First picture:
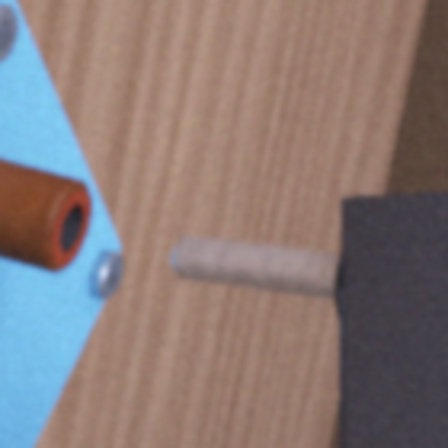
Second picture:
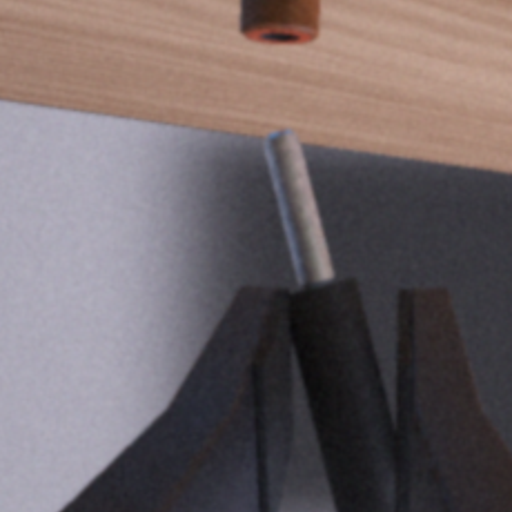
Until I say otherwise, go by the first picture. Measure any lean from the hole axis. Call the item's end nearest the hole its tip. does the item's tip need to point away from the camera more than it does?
no
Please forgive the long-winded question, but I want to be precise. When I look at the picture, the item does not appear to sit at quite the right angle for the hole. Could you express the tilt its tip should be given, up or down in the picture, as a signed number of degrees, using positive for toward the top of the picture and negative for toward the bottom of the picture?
+7°
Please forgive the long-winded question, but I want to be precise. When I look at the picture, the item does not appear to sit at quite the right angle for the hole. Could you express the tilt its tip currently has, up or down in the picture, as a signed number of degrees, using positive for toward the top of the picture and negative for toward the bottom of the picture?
-7°
